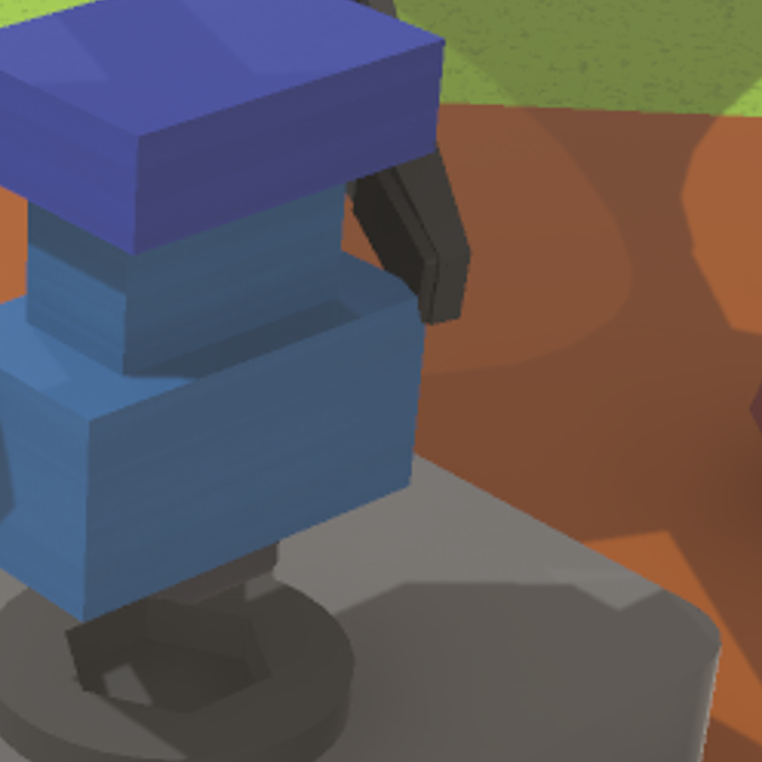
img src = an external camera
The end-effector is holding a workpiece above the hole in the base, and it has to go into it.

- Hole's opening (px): [167, 653]
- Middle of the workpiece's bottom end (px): [171, 550]
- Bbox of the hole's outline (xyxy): [66, 599, 269, 711]
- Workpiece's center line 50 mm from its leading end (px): [188, 191]
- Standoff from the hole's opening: 16.0 mm
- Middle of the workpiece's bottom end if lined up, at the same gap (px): [171, 550]
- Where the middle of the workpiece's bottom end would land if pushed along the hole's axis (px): [166, 653]

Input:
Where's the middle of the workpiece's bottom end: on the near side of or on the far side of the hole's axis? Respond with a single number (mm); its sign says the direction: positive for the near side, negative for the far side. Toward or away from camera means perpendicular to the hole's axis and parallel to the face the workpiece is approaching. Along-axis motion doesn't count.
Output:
0.1

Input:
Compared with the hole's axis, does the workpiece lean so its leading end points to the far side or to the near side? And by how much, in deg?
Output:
0°
